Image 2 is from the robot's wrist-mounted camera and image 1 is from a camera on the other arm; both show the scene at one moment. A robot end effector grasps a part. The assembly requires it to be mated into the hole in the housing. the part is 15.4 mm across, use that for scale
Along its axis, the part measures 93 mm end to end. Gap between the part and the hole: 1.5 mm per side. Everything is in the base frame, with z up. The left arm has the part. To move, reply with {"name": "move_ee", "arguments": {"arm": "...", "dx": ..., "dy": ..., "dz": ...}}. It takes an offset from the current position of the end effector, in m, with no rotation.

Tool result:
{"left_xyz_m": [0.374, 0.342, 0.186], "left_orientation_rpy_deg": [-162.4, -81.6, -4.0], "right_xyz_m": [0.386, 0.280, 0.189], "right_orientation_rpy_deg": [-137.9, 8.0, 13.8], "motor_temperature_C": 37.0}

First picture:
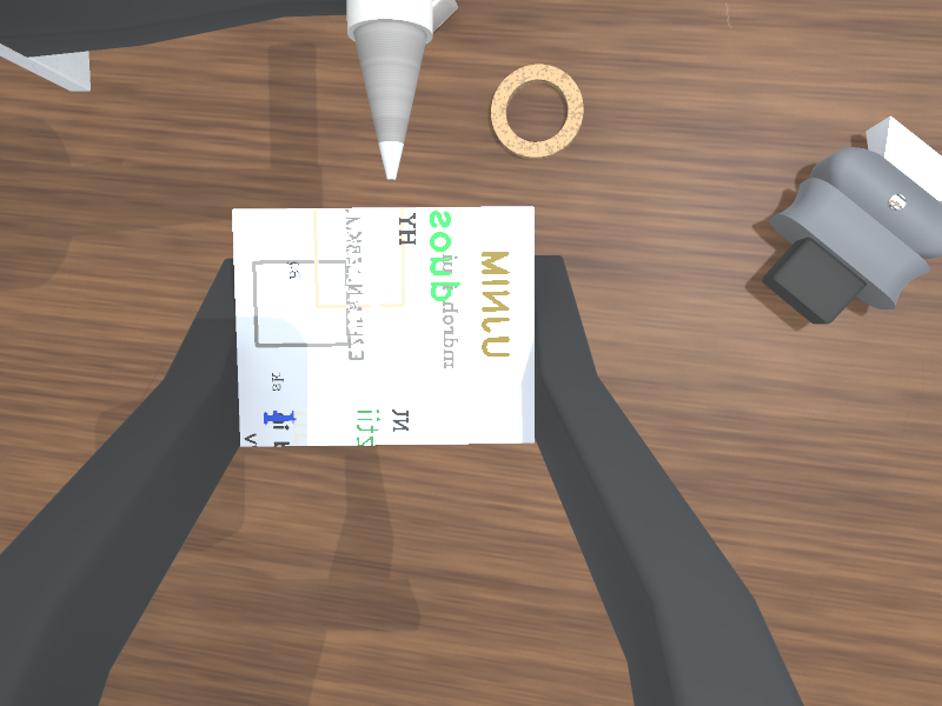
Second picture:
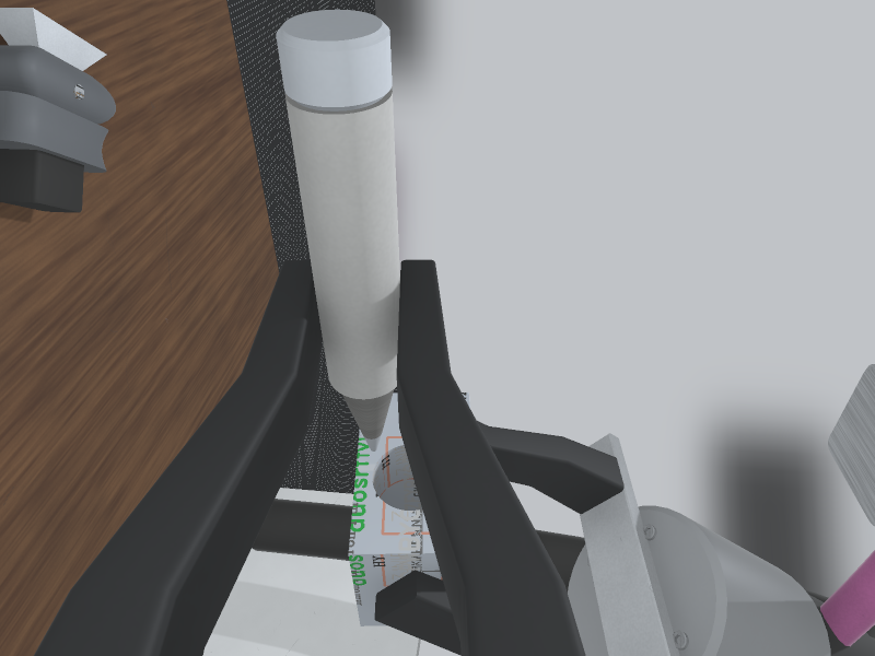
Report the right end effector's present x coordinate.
0.386
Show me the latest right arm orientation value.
[-137.9, 8.0, 13.8]
